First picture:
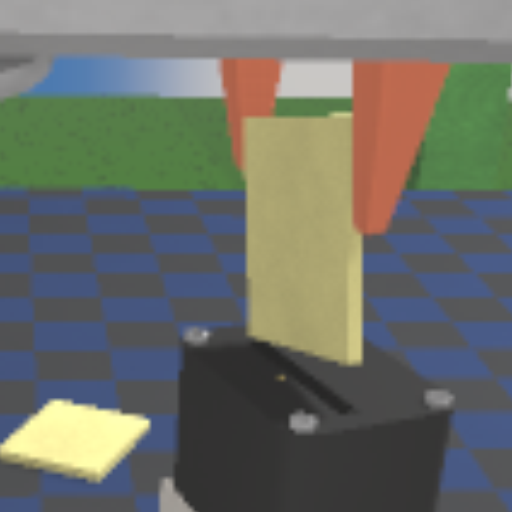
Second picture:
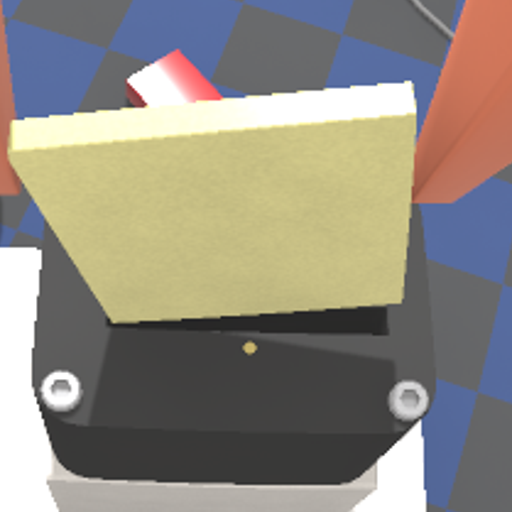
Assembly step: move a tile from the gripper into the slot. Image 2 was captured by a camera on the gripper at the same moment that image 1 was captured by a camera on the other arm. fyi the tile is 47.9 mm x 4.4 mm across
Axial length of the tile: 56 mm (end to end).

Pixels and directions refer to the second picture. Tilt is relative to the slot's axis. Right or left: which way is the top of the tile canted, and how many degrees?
Left, 12 degrees
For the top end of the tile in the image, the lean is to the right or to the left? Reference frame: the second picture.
left
